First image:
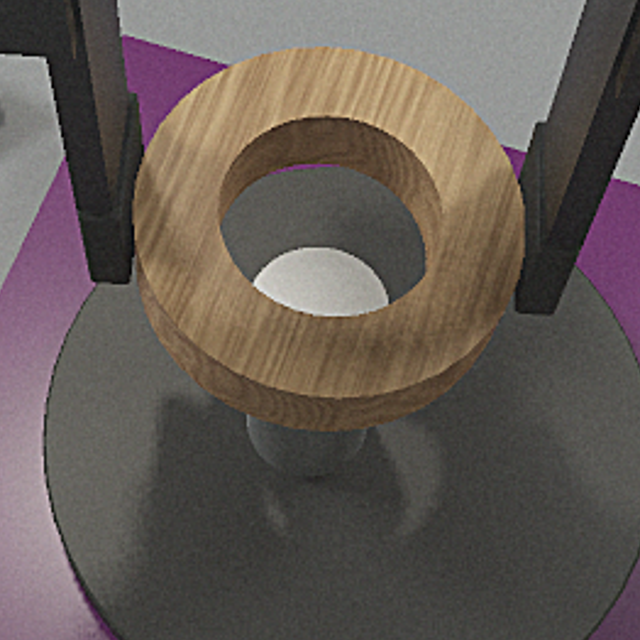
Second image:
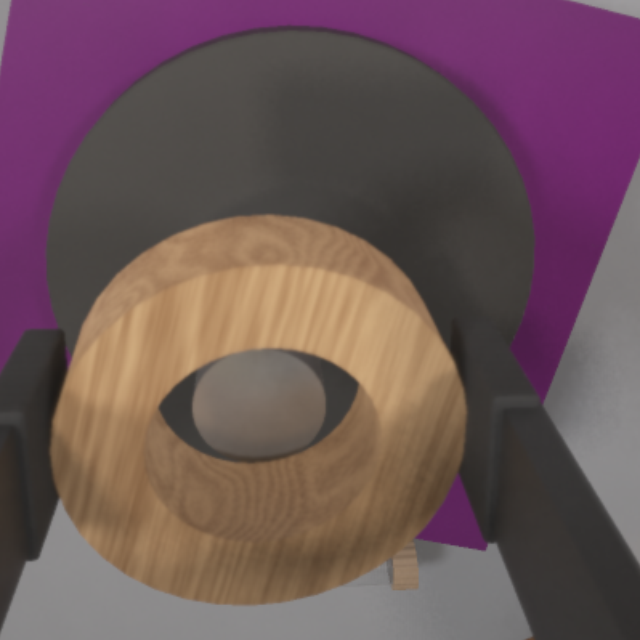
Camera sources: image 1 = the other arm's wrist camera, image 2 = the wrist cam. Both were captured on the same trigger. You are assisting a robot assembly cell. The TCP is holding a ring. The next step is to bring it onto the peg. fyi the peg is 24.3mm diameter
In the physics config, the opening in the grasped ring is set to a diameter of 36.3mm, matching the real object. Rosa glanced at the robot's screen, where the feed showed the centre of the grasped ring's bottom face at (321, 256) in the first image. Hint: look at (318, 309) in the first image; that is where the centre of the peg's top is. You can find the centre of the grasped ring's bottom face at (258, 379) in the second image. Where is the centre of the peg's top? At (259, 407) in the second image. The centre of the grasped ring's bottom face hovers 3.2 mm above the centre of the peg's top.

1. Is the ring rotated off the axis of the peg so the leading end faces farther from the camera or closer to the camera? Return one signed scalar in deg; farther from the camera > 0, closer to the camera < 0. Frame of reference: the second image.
-3
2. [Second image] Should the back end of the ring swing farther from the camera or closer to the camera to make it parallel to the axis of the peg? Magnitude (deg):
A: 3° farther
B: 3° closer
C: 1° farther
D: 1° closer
B
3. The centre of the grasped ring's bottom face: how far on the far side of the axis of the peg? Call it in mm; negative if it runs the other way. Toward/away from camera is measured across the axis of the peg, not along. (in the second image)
-8.4
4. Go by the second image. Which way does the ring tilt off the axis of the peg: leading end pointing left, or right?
Left
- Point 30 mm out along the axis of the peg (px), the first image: (327, 216)
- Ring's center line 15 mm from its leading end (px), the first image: (331, 213)
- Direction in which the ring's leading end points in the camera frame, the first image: [-0.07, 0.37, 0.93]
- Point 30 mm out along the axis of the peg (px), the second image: (261, 561)
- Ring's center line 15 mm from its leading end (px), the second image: (264, 448)
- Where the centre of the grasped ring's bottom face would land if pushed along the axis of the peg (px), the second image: (258, 367)
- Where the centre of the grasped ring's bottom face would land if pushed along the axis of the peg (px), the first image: (320, 266)
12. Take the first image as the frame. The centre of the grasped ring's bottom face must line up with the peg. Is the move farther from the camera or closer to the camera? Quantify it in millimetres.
Closer, 8.4 mm
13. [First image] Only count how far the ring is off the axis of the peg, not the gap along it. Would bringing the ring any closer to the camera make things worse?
No
